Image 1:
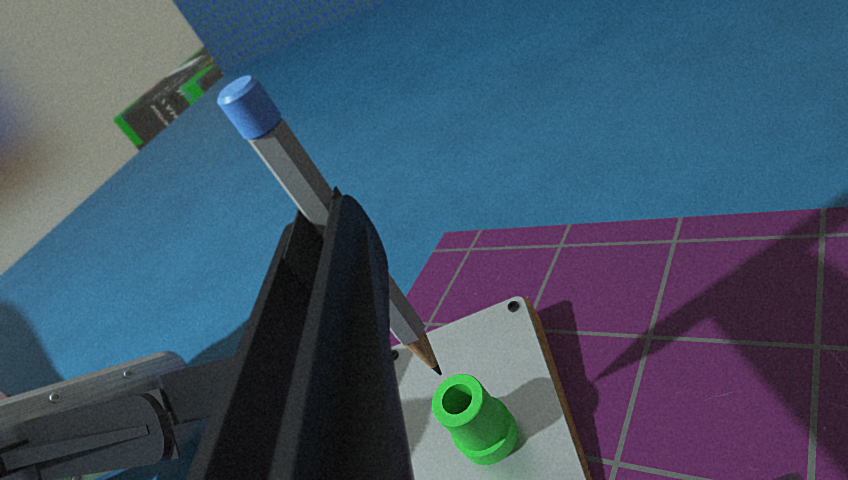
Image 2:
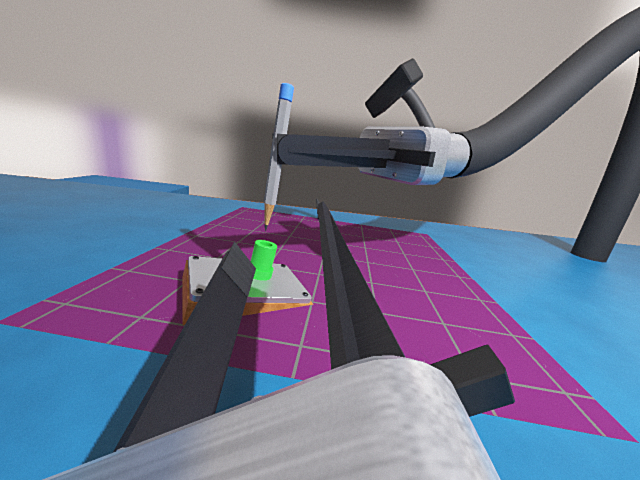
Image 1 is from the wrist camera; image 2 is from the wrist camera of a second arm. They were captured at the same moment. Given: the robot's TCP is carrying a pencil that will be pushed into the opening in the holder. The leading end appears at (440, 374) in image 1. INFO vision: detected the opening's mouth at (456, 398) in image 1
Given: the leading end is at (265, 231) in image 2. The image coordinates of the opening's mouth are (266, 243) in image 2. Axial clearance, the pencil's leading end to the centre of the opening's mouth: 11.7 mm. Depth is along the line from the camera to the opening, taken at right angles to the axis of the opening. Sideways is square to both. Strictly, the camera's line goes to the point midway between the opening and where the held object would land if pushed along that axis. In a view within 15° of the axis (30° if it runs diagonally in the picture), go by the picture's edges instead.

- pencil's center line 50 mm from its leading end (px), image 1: (372, 279)
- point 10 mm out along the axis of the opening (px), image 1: (445, 385)
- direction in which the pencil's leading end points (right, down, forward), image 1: [0.42, 0.69, 0.59]
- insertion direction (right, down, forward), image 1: [0.43, 0.62, 0.65]
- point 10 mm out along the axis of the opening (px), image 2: (269, 233)
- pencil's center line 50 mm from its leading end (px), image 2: (274, 172)
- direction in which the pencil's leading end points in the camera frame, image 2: [-0.19, 0.95, 0.24]
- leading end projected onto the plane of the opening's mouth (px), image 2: (262, 243)
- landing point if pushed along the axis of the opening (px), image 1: (454, 389)

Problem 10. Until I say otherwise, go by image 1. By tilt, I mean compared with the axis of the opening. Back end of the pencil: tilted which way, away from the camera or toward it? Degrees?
Away from the camera, 3.4°

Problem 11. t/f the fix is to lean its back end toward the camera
true

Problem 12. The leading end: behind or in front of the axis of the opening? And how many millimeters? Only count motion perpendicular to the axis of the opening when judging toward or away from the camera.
behind, 3.5 mm

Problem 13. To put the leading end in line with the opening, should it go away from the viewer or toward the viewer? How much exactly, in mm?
toward, 3.5 mm

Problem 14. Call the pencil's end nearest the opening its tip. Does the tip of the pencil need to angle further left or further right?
Further right

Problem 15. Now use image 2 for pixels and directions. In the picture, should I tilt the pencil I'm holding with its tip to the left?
Yes

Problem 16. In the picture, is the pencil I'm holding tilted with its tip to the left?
No
